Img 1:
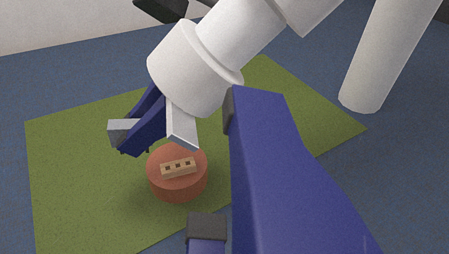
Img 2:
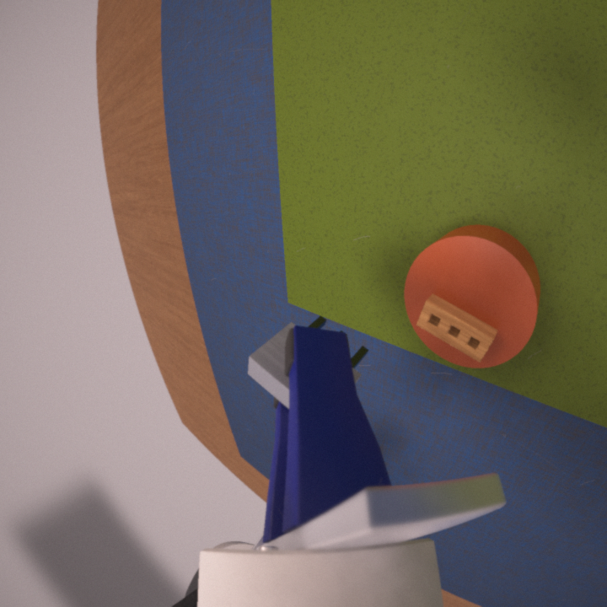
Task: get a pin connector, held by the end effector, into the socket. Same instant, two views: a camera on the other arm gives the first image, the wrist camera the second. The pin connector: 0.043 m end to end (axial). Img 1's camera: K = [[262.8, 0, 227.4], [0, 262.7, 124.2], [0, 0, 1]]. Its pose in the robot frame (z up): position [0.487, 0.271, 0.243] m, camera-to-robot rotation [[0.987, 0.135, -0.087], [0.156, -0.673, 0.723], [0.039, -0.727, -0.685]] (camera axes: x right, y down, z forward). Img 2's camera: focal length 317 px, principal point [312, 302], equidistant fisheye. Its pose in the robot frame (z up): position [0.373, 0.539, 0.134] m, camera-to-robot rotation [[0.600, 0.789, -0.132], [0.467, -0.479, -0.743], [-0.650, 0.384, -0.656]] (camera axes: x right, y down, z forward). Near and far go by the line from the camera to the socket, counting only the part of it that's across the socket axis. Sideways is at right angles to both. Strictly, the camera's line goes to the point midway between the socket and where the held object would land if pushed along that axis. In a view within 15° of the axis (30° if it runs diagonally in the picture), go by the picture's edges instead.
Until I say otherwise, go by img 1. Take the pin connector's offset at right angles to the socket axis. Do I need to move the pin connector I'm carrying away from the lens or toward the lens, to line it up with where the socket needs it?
I need to move it away from the lens.

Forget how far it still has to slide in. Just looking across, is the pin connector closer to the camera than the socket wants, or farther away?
closer

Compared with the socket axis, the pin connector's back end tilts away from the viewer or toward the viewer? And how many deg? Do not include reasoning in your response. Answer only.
Toward, 5 deg

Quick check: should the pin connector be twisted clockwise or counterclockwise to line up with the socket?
counterclockwise

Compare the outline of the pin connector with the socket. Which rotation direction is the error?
Clockwise

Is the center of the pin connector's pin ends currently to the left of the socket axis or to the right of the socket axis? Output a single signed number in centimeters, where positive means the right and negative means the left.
-4.1

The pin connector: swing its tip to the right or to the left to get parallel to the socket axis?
Right

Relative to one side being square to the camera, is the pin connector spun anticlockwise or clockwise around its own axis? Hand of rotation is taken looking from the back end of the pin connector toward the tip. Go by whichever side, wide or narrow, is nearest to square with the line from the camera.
Clockwise

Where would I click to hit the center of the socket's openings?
[177, 165]

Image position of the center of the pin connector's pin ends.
[135, 152]

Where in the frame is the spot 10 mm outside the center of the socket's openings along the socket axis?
[177, 159]

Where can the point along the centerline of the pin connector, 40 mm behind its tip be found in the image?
[129, 125]

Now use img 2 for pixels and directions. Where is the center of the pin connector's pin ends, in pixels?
[343, 334]

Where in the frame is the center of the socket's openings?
[453, 332]

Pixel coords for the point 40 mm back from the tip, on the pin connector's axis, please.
[286, 390]

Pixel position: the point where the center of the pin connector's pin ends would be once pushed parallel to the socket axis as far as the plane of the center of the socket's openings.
[386, 300]

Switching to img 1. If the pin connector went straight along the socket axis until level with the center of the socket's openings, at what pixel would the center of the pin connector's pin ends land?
[142, 176]

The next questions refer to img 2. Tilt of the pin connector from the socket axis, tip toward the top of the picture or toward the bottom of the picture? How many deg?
Up, 5 deg

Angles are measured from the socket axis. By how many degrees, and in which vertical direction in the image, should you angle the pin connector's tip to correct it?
5° down

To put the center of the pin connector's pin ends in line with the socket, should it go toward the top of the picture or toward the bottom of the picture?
Down

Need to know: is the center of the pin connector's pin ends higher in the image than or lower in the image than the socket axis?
Higher
